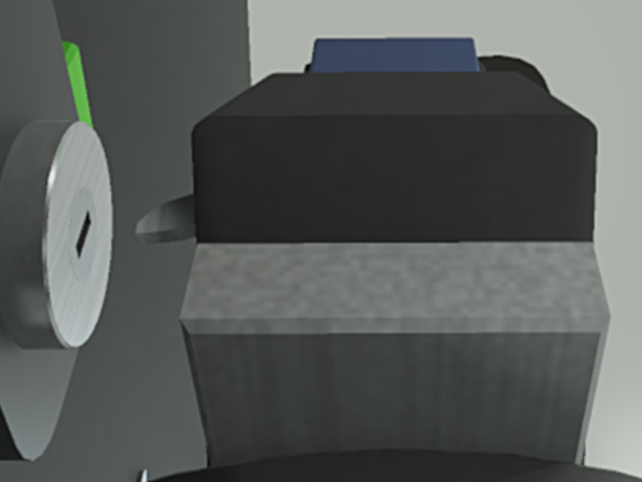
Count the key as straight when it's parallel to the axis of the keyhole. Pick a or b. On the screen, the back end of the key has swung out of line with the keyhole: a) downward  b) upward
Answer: b
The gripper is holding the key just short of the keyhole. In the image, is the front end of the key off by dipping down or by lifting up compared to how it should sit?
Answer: down
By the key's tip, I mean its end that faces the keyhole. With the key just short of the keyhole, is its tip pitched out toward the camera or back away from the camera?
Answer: Back away from the camera
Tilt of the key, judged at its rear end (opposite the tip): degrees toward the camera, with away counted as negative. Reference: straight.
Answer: 12°
